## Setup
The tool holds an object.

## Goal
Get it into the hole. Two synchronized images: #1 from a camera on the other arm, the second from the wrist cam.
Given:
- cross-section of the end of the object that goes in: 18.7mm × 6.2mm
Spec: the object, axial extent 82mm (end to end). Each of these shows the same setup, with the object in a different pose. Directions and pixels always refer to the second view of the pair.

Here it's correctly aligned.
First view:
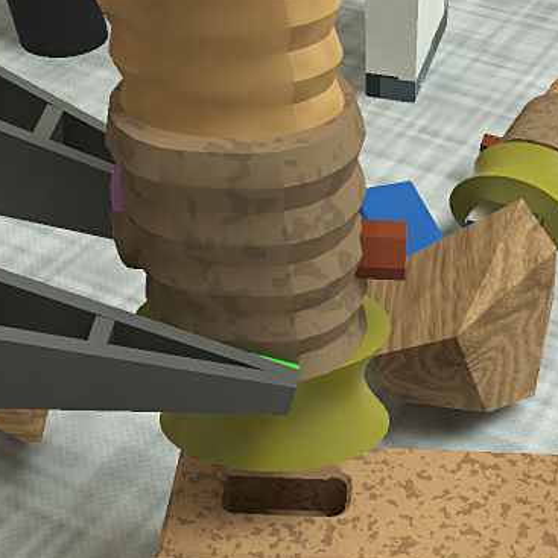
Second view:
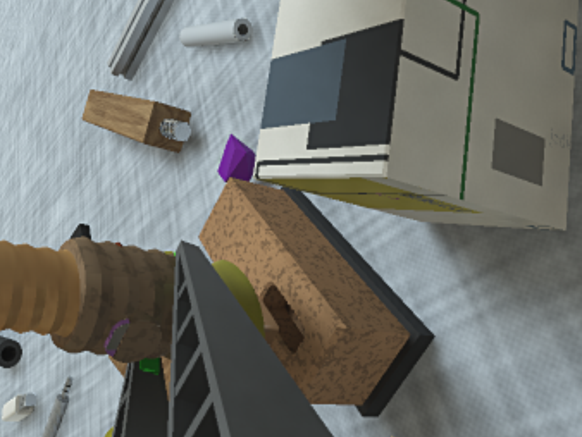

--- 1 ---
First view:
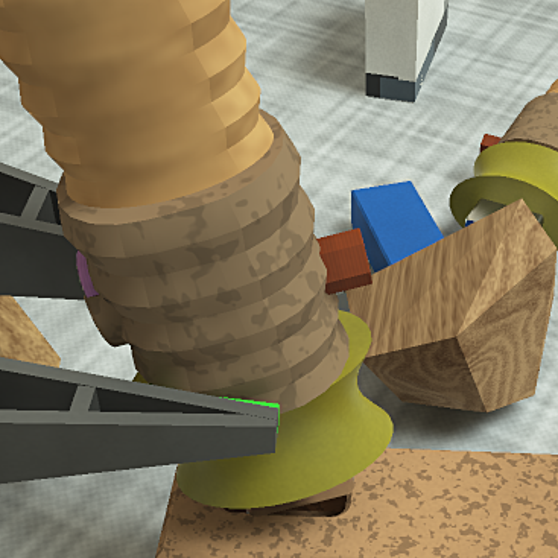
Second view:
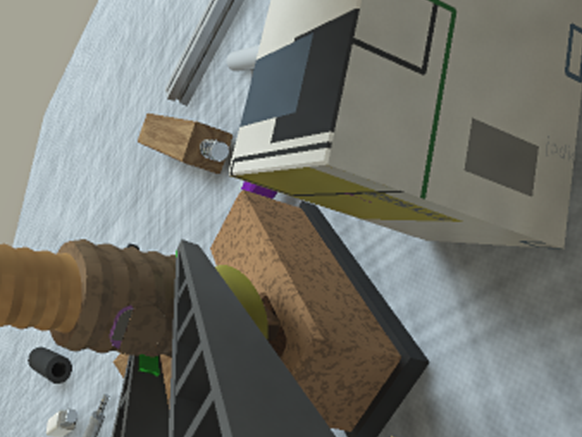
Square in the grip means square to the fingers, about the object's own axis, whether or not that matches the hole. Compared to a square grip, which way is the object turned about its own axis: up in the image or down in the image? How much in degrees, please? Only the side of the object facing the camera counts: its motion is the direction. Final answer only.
Up, 12°

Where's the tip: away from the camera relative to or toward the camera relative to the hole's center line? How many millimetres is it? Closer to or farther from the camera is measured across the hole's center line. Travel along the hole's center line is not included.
Away, 1.6 mm

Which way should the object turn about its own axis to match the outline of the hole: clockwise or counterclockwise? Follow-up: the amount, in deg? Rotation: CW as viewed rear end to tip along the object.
Clockwise, 12°

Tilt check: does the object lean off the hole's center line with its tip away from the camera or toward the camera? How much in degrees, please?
Away, 9°
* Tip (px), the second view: [261, 314]

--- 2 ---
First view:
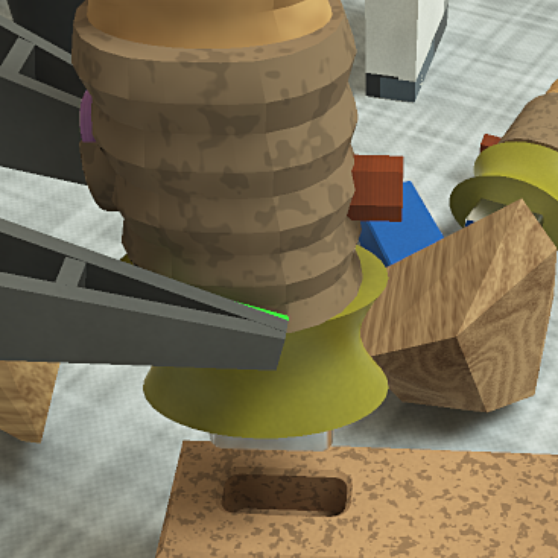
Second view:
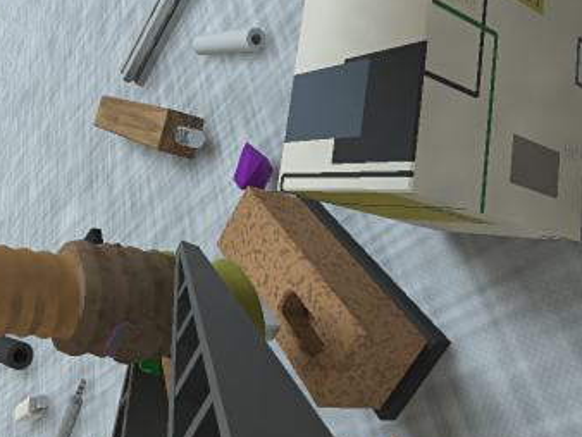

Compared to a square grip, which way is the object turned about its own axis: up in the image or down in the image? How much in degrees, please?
0°

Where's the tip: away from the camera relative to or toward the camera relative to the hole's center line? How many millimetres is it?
Toward, 1.5 mm

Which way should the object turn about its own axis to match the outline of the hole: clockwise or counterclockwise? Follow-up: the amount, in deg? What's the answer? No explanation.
0°
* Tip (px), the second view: [261, 312]

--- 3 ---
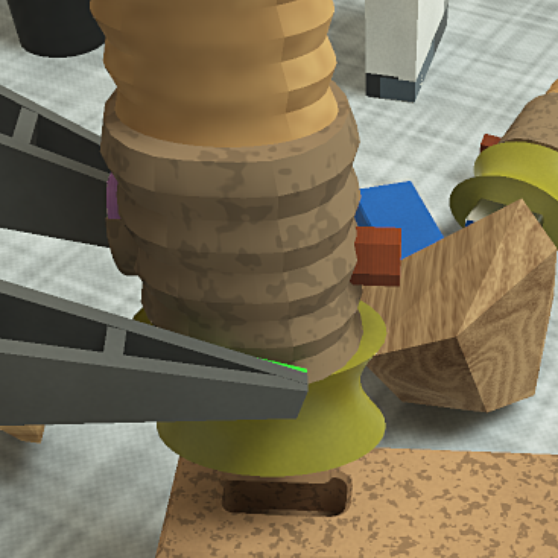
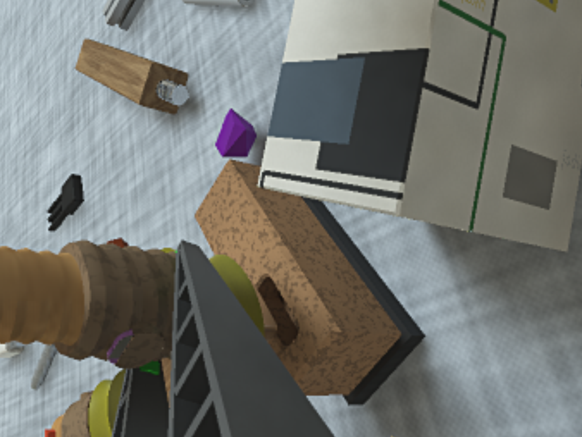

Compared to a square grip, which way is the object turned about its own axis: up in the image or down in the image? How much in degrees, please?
Down, 7°

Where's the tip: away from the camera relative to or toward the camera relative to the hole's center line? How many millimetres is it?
Toward, 0.6 mm

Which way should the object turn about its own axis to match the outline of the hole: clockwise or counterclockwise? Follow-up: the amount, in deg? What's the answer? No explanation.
0°

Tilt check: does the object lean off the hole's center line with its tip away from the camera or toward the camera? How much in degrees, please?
0°
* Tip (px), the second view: [259, 310]

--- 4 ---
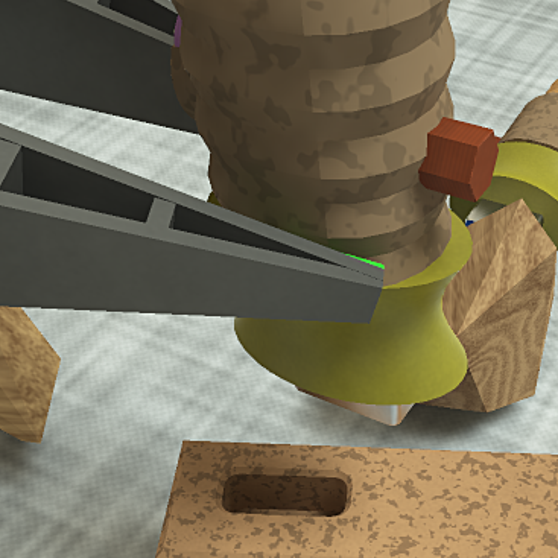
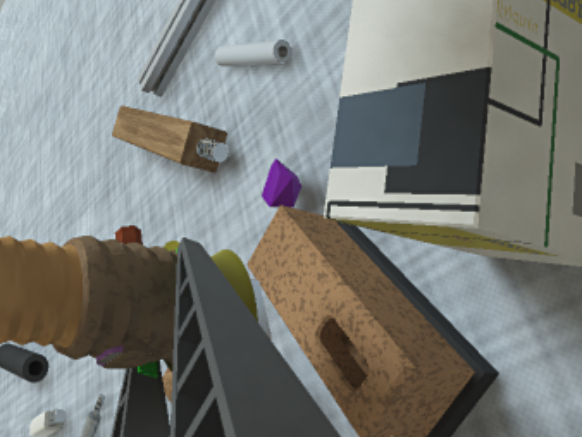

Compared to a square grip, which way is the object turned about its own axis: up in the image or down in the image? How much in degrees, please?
Down, 27°

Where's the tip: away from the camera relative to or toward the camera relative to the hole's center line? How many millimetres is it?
Away, 9.3 mm

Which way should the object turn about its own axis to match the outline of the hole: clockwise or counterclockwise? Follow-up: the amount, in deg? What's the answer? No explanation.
Counterclockwise, 27°

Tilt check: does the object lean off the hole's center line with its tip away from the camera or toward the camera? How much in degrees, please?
Away, 3°
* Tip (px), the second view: [259, 312]

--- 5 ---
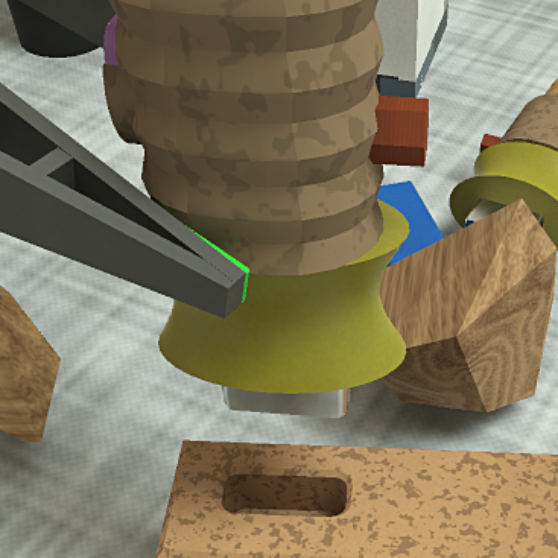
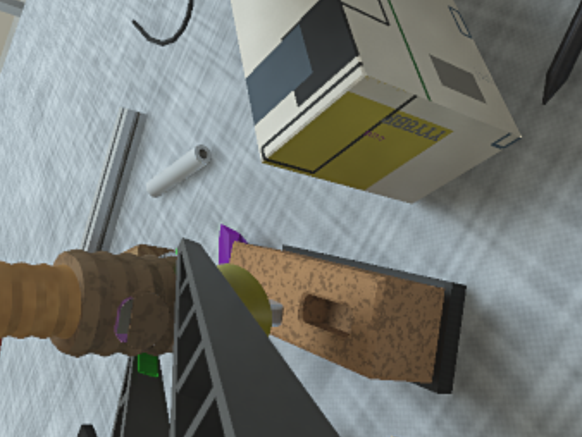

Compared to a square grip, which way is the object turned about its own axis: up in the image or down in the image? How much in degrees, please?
Up, 25°

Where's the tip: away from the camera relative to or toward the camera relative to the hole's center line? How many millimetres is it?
Away, 2.4 mm

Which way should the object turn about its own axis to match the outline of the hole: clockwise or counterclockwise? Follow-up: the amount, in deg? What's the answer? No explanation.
Counterclockwise, 4°
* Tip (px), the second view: [263, 306]
